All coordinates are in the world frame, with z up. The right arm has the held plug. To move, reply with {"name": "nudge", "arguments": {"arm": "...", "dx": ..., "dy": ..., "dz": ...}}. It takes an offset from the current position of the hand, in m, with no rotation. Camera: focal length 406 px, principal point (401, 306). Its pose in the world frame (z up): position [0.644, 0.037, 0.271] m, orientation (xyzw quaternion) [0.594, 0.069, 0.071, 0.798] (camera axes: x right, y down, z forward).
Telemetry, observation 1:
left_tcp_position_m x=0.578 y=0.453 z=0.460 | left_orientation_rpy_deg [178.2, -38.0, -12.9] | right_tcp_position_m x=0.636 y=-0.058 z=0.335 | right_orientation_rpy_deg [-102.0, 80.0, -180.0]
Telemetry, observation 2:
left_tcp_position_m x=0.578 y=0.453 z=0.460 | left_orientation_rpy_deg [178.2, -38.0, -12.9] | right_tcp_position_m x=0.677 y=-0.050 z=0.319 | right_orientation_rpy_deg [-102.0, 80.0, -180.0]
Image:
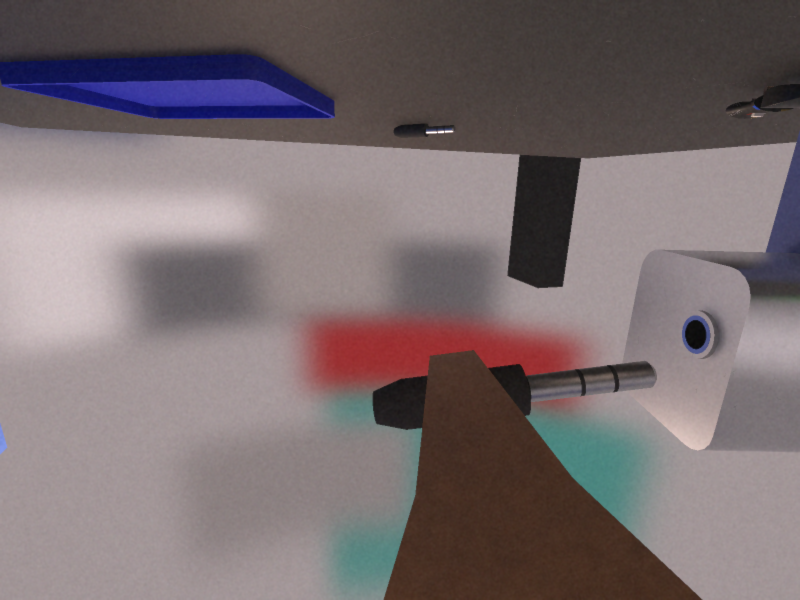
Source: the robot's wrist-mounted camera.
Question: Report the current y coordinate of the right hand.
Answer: -0.050

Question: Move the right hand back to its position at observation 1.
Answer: {"name": "nudge", "arguments": {"arm": "right", "dx": -0.041, "dy": -0.008, "dz": 0.016}}
